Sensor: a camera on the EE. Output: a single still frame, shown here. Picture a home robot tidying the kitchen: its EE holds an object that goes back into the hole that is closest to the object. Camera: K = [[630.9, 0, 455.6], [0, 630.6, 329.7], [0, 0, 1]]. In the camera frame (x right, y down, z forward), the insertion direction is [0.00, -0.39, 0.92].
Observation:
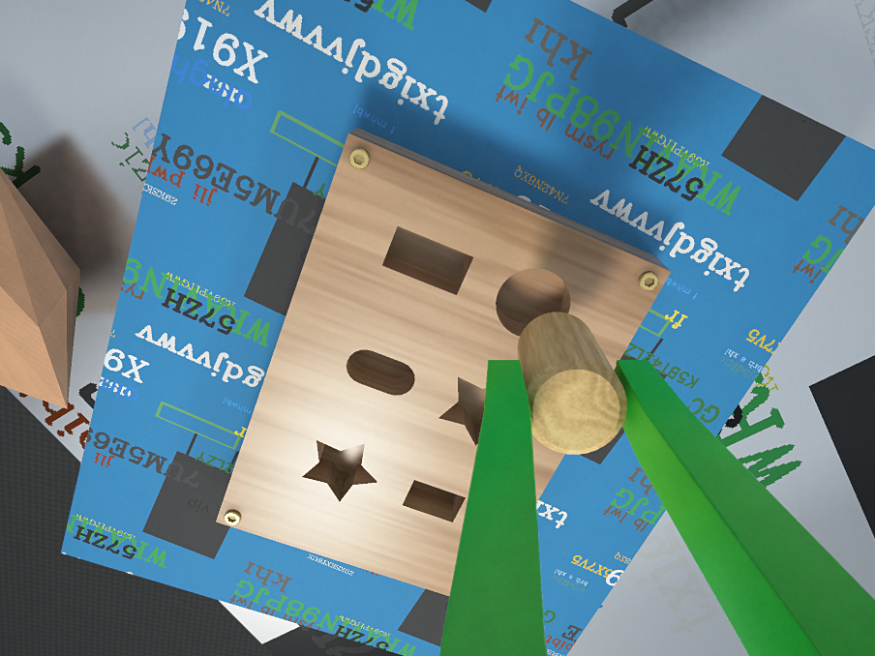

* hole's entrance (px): (533, 304)
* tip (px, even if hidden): (555, 348)
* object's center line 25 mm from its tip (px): (563, 373)
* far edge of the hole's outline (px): (543, 336)
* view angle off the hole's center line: 21.8°
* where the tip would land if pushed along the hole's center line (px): (547, 324)
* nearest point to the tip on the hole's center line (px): (540, 326)

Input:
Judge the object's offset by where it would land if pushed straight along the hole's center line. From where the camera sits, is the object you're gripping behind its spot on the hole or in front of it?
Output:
Behind

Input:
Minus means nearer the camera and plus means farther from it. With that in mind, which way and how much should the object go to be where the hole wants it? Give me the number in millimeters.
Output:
-8.4 mm

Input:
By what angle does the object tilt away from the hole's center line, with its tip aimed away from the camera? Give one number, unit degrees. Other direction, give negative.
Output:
+9.8

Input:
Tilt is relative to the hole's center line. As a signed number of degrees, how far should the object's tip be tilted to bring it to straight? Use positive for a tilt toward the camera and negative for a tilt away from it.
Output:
+9.8°

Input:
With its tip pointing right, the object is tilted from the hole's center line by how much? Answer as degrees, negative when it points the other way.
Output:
+0.4
